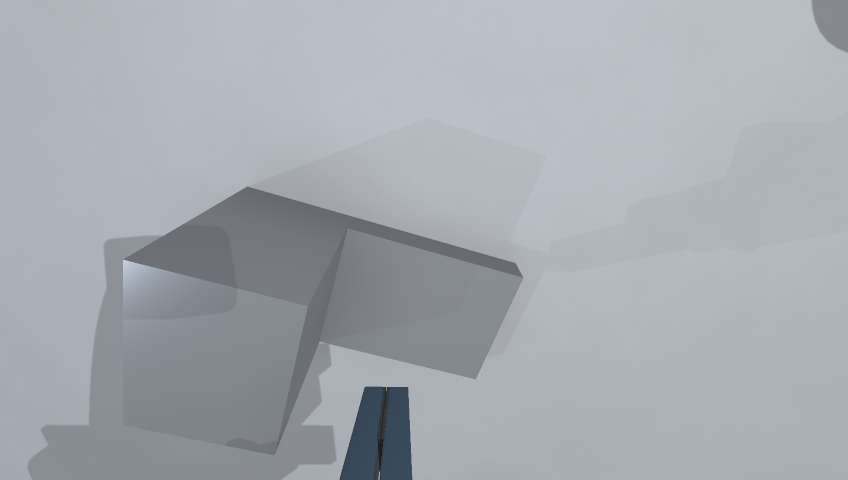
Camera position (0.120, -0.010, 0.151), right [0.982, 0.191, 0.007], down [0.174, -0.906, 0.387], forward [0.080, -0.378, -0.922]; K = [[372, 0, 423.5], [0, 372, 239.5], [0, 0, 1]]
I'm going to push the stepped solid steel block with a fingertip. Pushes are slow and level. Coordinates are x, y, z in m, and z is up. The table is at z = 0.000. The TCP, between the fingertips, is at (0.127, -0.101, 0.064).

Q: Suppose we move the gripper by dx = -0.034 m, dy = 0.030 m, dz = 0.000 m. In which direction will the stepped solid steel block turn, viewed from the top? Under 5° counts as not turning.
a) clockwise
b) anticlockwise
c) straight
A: b

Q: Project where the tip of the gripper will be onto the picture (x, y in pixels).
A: (280, 304)
